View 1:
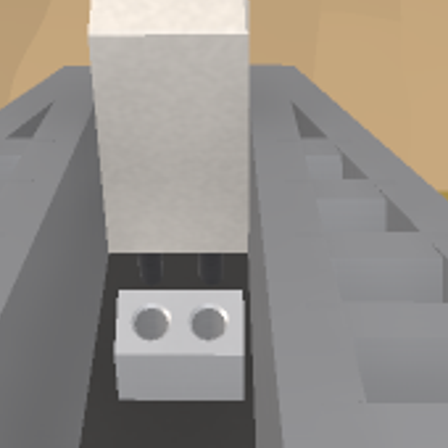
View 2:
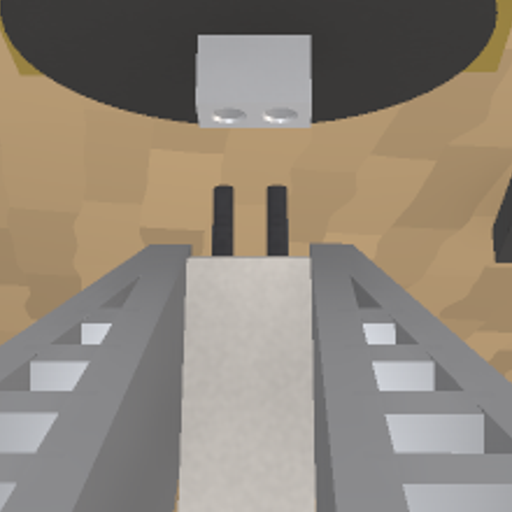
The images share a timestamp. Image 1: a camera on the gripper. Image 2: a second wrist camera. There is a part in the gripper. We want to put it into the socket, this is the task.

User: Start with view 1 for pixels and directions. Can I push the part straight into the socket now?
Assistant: Yes. It's lined up and straight, so slide it straight in.
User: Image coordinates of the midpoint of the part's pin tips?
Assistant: (181, 274)
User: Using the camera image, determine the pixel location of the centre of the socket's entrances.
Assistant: (179, 321)
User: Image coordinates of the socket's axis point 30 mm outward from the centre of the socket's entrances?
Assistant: (170, 100)
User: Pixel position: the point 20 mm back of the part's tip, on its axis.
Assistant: (174, 121)
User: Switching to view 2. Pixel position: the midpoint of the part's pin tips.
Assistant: (250, 188)
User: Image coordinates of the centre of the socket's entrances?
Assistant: (254, 115)
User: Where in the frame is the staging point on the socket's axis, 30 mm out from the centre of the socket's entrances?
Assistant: (252, 438)
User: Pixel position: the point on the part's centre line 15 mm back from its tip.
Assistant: (249, 350)
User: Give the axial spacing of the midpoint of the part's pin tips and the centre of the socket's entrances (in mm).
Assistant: 7.7
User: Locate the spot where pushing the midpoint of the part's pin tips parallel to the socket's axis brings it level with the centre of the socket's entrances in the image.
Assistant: (251, 114)
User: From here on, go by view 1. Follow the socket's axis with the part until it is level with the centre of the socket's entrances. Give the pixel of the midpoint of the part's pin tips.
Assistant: (183, 324)
